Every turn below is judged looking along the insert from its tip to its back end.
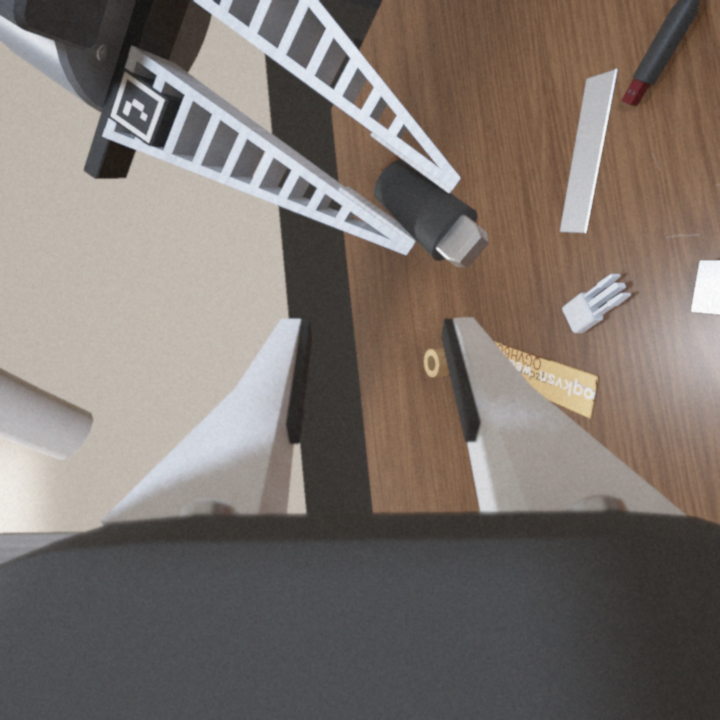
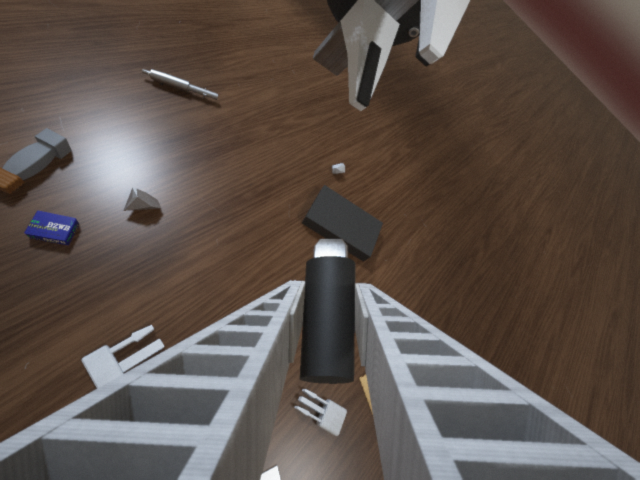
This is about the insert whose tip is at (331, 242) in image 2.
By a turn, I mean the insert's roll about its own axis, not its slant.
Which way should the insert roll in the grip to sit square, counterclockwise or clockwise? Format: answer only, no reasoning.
counterclockwise
